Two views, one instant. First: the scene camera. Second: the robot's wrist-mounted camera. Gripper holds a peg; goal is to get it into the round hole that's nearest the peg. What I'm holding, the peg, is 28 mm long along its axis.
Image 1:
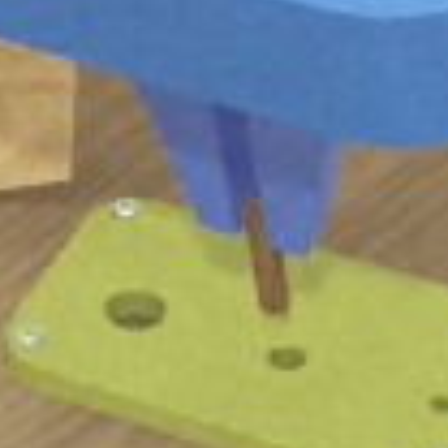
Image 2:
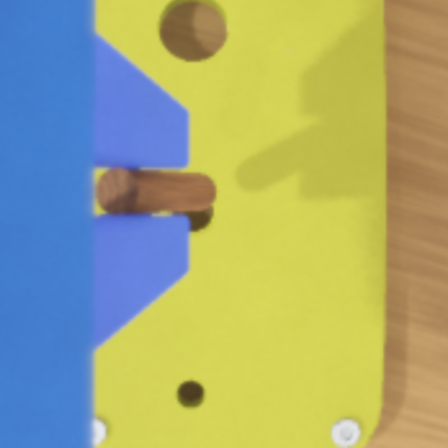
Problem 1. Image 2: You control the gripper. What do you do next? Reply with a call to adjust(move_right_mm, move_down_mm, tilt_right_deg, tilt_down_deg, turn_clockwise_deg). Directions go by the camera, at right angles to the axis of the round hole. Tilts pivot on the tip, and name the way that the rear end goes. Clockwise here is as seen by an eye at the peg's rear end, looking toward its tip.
adjust(-0.9, 2.5, 18, -1, 0)

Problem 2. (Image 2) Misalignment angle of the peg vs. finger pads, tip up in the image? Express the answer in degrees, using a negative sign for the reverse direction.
0.0
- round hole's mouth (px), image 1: (286, 356)
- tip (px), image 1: (274, 302)
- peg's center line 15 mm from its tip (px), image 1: (266, 250)
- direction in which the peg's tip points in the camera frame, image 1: [0.23, 0.63, 0.74]
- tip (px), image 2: (198, 191)
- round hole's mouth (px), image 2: (192, 210)
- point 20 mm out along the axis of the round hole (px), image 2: (192, 210)
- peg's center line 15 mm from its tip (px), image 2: (159, 191)
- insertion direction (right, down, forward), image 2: [0.07, 0.03, 1.00]
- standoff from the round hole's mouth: 9.8 mm
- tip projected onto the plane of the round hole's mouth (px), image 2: (198, 193)
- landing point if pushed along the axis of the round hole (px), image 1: (273, 348)

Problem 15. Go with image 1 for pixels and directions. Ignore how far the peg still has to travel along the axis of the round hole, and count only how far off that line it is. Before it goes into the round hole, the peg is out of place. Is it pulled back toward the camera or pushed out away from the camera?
Pushed out

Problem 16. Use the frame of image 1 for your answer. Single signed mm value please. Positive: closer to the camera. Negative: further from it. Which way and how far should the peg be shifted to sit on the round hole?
1.7

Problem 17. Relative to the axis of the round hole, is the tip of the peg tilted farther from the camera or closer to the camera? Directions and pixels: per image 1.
farther
